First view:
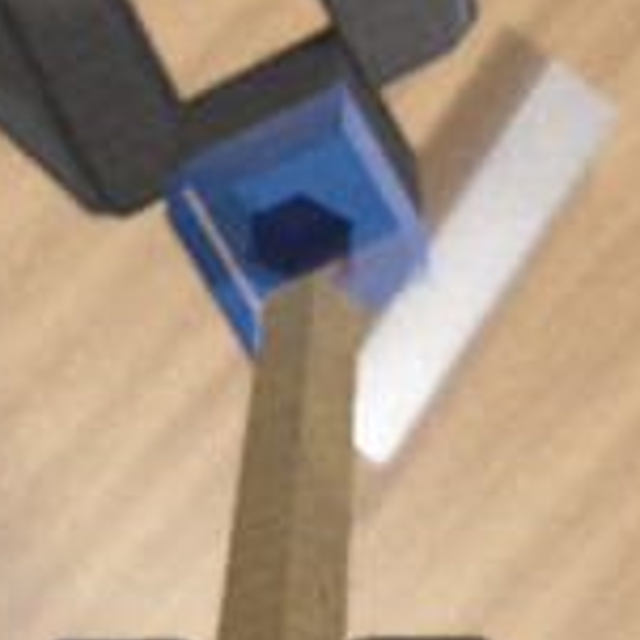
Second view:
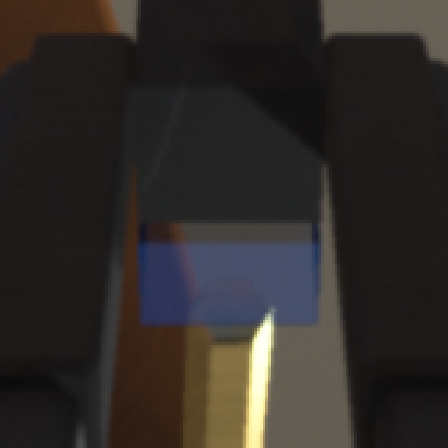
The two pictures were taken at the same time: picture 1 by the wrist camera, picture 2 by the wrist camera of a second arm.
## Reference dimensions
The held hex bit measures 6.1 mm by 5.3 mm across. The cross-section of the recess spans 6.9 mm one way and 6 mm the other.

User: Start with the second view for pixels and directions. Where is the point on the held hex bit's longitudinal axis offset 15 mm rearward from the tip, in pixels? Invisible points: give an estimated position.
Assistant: [222, 435]
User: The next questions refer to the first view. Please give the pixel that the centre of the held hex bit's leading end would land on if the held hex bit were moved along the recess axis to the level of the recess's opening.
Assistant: [310, 271]
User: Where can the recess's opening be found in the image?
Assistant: [297, 250]
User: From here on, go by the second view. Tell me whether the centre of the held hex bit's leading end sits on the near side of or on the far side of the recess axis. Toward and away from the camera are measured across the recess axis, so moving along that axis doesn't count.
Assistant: far side
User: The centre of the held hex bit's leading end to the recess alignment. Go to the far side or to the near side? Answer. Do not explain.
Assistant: near side
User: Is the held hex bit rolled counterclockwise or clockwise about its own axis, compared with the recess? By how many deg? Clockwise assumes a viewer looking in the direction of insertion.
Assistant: clockwise, 4.4°
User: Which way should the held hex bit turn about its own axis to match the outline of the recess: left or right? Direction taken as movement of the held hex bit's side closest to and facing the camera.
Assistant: left
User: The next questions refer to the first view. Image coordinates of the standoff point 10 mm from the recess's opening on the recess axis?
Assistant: [295, 320]
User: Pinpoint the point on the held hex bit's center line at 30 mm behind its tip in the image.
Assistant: [282, 612]
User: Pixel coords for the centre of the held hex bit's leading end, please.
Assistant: [309, 320]
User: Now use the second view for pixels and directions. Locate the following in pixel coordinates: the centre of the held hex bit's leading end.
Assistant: [230, 308]
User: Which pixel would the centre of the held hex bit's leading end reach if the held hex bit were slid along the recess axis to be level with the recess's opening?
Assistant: [230, 241]
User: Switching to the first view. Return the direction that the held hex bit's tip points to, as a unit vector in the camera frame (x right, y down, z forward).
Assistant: [0.08, -0.30, 0.95]
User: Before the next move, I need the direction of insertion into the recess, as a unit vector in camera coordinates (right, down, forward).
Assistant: [0.04, -0.29, 0.96]
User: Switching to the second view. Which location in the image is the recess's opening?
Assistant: [229, 259]
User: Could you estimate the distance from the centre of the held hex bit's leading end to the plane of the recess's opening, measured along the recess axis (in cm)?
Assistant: 0.72 cm
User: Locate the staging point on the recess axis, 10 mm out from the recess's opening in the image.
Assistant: [229, 351]
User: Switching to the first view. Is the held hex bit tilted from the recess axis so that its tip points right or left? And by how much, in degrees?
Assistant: right, 2.0°
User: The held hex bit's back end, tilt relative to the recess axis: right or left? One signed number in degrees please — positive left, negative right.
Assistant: 2.0
